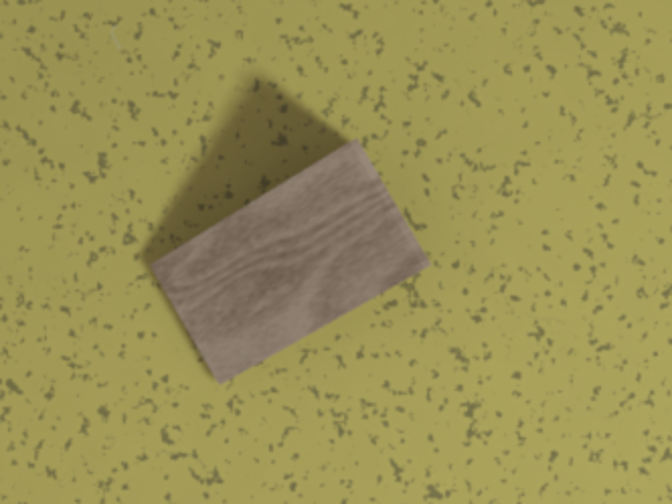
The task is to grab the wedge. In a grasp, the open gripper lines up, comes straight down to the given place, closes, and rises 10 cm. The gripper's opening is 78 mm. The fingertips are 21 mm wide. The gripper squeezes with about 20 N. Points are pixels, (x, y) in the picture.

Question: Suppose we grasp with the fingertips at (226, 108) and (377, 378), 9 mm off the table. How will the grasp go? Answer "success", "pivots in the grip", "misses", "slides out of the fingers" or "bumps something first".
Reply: success
